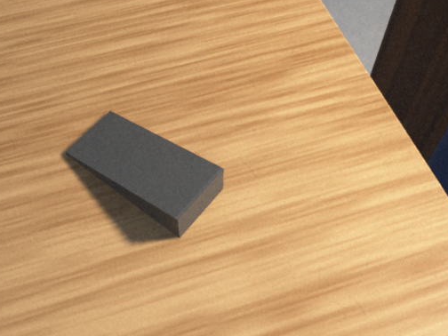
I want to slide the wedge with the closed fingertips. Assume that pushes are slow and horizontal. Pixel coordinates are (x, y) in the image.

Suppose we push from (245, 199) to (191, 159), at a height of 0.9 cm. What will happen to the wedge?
It slides, and turns counterclockwise by about 30° (seen from above).
